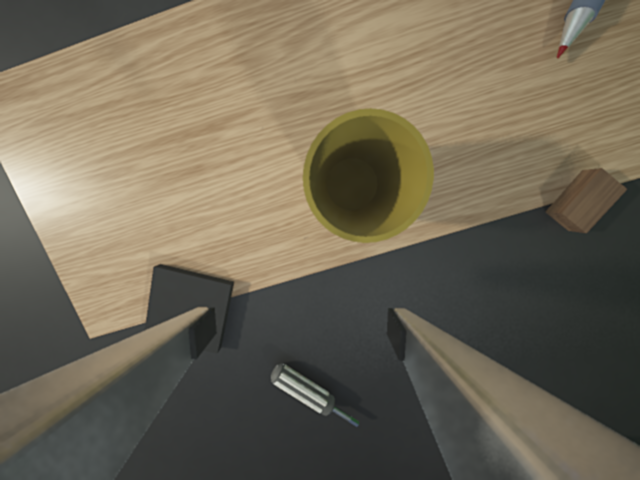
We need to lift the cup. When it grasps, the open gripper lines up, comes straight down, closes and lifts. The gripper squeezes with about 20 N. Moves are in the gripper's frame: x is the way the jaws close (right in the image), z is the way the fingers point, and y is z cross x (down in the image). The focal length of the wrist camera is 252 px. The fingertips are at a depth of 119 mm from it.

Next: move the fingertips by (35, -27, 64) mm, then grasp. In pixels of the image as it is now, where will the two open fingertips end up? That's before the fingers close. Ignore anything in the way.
(300, 240) and (415, 240)

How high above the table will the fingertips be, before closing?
41 mm

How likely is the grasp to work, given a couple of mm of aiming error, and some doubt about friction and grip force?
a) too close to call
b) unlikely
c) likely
b

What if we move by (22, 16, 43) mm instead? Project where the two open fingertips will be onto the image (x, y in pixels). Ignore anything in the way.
(279, 310) and (403, 311)

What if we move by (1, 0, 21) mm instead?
(234, 301) and (379, 302)

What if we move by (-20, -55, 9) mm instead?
(174, 203) and (345, 203)

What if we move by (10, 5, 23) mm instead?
(251, 308) and (394, 309)

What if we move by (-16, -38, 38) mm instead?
(210, 230) and (346, 231)

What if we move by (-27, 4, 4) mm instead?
(166, 323) and (330, 324)

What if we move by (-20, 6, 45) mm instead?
(215, 294) and (338, 295)

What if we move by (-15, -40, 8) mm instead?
(186, 234) and (355, 234)
